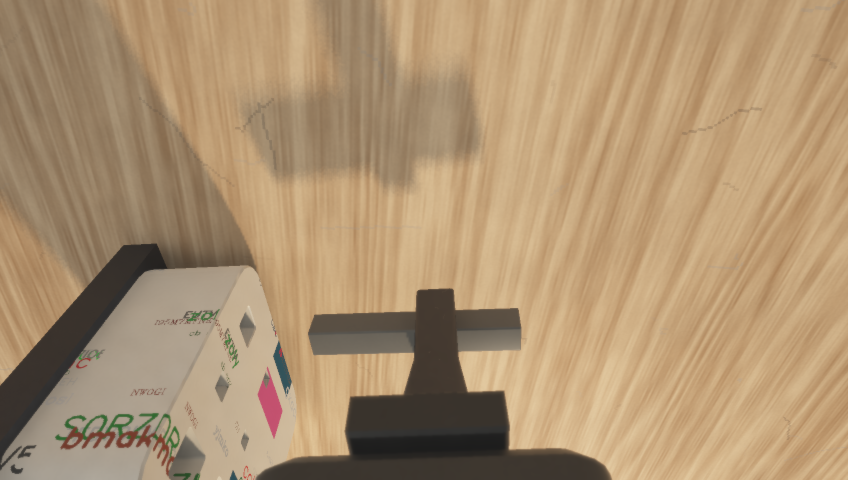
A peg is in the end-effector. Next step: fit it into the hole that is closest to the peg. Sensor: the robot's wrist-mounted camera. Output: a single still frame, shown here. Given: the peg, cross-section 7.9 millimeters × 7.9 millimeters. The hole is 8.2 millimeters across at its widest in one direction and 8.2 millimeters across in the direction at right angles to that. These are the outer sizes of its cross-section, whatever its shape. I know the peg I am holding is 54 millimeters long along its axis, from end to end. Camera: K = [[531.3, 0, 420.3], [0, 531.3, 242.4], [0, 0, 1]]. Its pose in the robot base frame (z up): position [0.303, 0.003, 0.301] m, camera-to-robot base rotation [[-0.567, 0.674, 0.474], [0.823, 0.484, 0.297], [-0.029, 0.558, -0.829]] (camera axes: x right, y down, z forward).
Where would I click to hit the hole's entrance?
(248, 326)
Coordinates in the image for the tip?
(313, 334)
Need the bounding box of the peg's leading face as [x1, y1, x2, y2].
[307, 313, 320, 356]
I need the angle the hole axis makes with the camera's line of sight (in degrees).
68.0°
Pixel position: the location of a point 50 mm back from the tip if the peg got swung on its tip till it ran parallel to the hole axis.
(504, 327)
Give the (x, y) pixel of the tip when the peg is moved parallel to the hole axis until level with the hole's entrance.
(242, 337)
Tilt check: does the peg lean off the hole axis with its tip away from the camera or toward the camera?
Away
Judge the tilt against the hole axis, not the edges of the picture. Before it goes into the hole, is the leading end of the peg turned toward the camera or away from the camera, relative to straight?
away
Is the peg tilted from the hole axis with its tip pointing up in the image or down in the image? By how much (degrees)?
Up, 0.5°
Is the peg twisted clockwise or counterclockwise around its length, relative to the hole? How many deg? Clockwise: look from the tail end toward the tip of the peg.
Clockwise, 1.8°
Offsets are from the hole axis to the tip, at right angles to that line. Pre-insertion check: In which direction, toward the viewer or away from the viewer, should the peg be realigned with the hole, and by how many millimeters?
Away from the viewer, 4.0 mm
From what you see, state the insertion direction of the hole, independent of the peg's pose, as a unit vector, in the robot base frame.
[0.63, -0.78, 0.00]
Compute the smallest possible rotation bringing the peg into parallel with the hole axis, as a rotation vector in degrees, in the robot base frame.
[-1, -1, -1]
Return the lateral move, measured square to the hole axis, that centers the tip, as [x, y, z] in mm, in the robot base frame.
[0.5, 0.4, -4.8]
